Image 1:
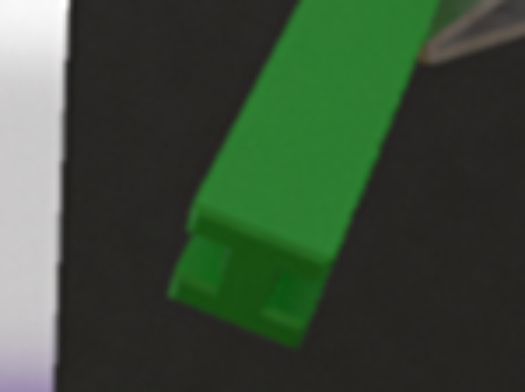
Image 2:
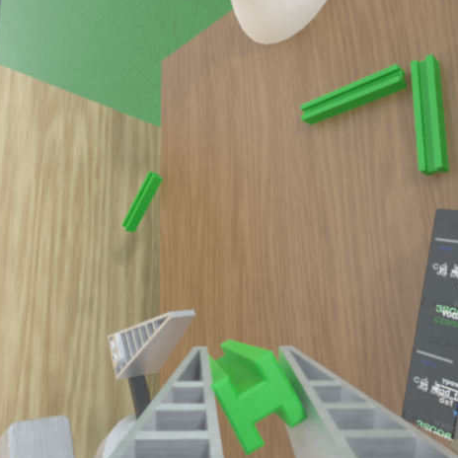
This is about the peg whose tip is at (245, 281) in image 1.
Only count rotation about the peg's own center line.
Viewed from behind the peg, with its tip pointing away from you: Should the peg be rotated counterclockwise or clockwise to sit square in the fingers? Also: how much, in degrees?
28.0° clockwise
